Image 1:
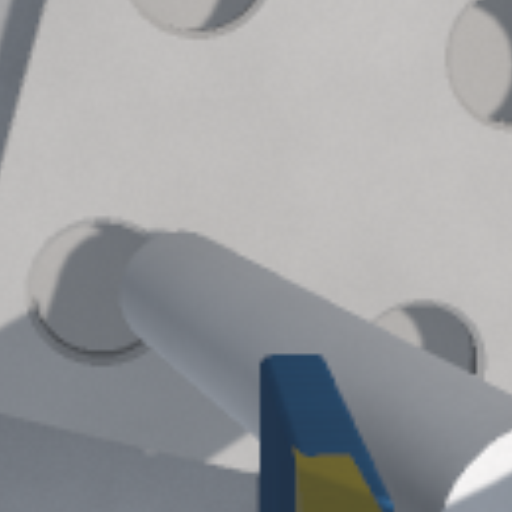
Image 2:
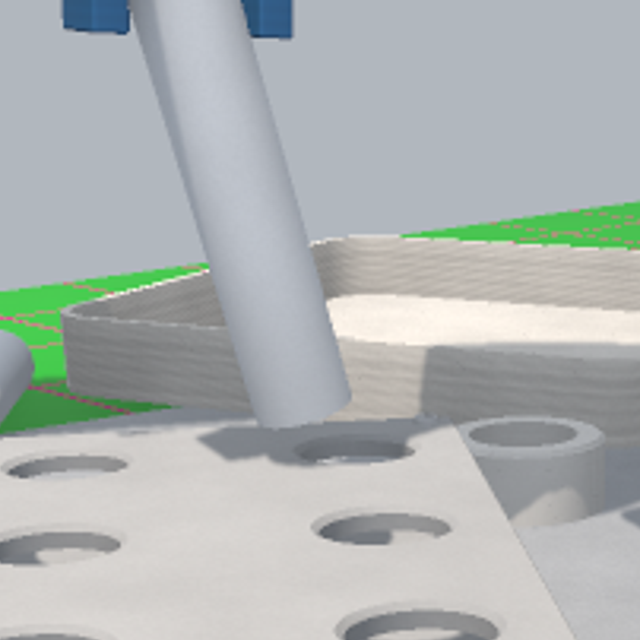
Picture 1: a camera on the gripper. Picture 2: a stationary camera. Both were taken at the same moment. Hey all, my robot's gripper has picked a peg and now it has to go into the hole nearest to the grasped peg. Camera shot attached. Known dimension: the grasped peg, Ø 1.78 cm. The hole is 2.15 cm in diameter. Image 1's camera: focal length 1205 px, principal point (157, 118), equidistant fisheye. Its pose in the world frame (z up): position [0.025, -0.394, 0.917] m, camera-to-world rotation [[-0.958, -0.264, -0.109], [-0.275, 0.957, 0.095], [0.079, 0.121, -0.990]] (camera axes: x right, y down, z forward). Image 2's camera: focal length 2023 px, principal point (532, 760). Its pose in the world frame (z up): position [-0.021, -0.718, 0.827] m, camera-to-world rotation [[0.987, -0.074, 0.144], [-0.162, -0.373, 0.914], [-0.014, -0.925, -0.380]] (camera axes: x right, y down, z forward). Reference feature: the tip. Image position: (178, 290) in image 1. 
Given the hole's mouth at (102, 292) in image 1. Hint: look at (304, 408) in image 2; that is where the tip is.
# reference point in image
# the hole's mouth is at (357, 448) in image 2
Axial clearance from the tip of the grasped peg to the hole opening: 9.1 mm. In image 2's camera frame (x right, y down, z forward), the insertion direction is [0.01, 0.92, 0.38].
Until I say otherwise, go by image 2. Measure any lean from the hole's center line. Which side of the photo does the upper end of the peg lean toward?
The left.
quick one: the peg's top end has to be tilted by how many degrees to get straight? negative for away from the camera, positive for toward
-6°
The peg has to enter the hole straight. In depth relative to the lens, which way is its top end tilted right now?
Toward the lens
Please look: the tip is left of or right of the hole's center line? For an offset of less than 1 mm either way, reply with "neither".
left
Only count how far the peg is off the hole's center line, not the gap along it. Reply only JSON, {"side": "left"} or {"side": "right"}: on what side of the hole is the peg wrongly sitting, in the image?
{"side": "left"}
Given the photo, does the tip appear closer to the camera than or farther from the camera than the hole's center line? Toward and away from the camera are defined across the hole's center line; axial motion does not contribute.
closer
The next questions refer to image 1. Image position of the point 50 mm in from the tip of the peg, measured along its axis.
(330, 393)
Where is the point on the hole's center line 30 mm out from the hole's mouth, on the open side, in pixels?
(110, 353)
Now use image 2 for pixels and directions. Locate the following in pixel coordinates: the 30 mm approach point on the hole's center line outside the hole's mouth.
(349, 284)
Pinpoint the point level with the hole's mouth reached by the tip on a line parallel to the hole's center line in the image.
(307, 458)
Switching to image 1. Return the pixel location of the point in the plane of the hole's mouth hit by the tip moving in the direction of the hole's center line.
(172, 275)
